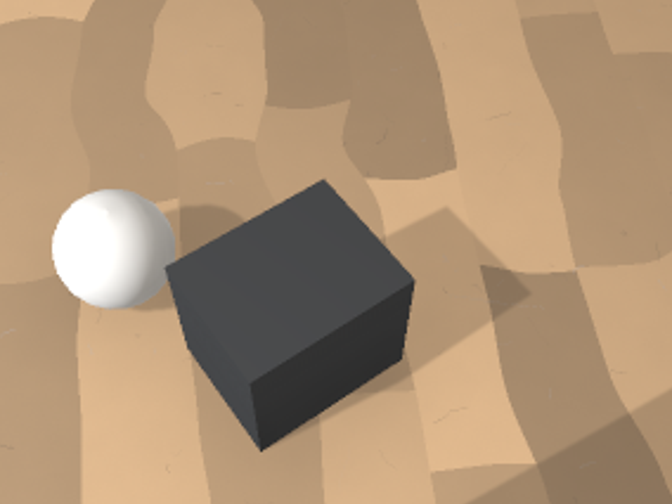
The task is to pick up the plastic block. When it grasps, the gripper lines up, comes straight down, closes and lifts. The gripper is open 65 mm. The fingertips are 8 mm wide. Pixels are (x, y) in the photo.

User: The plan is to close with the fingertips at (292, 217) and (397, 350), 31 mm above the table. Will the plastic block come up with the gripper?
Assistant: Yes
